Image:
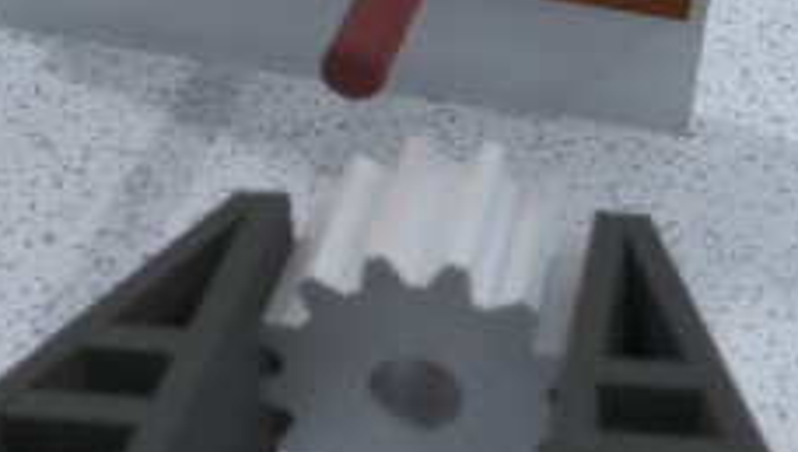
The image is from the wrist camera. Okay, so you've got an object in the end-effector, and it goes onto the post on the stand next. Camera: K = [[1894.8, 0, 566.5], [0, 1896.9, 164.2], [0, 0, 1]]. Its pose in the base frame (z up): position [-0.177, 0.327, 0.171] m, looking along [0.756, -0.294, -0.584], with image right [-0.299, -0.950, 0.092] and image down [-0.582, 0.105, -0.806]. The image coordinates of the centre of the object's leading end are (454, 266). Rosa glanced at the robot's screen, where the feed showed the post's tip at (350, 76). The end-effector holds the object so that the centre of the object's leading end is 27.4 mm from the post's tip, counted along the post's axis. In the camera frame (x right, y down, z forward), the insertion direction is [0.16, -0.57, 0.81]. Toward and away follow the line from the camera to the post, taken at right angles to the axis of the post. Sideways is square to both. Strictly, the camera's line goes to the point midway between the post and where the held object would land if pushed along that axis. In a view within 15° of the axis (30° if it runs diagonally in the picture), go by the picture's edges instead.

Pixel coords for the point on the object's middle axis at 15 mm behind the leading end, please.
(416, 390)
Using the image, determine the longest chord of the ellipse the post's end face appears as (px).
51 px
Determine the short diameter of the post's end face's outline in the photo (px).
41 px
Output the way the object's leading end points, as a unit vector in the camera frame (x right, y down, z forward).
[0.12, -0.53, 0.84]
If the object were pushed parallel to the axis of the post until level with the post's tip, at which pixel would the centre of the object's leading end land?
(520, 74)
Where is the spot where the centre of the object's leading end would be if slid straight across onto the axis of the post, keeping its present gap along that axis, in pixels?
(259, 264)
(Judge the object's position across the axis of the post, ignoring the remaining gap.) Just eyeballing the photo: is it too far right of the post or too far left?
It's too far right.
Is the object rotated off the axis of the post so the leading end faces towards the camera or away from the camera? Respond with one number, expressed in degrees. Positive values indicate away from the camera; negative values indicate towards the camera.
4
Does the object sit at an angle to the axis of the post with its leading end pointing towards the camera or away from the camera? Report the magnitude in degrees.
Away, 4°
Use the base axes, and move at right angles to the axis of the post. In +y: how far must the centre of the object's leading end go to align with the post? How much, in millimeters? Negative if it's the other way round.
14
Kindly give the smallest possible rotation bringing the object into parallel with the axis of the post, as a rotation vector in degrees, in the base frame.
[-1, -3, -2]
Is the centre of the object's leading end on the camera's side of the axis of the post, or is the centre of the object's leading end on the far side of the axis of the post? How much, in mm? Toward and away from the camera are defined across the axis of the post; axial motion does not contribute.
Camera's side, 7 mm
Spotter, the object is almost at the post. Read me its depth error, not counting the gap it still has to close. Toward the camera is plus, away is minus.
+7 mm
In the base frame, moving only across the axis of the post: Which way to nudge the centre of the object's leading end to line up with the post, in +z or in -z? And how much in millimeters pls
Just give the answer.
-z, 3 mm
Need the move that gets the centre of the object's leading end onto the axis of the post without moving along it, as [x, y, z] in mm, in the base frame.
[6.8, 13.5, -3.3]
